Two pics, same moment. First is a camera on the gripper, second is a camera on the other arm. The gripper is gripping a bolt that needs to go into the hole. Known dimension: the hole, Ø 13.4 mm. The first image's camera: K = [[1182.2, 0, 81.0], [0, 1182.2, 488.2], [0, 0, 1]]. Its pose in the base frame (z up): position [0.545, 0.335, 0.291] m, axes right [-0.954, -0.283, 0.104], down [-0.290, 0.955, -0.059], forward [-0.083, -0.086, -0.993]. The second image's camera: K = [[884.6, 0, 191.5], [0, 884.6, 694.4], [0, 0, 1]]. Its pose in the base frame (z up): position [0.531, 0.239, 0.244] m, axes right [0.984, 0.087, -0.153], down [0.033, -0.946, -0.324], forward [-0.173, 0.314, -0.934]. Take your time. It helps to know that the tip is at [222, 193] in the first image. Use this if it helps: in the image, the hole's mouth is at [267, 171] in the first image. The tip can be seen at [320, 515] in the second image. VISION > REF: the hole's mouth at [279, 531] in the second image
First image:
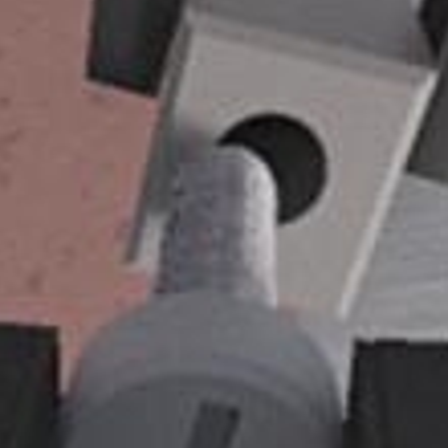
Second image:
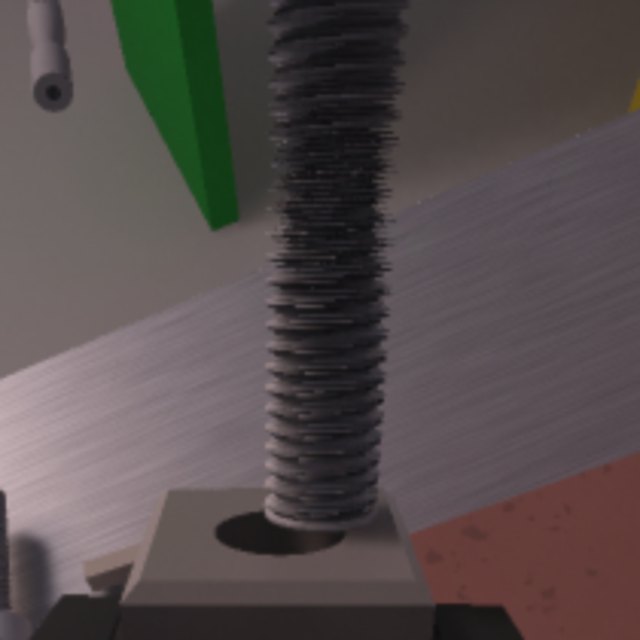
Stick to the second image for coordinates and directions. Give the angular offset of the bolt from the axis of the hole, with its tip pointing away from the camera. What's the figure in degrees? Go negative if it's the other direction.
-1

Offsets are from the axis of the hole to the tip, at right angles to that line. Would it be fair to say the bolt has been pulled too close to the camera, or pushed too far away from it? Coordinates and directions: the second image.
pushed

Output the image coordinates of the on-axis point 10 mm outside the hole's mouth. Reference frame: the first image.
[267, 205]

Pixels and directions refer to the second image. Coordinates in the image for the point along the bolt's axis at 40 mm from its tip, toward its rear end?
[337, 46]

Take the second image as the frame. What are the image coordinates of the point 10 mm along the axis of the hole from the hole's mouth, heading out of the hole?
[281, 432]

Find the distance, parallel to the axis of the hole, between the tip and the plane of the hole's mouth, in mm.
0.4 mm

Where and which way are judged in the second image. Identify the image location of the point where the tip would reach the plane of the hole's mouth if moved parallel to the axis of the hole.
[320, 519]

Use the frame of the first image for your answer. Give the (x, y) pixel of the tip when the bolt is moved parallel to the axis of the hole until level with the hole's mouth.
[222, 192]
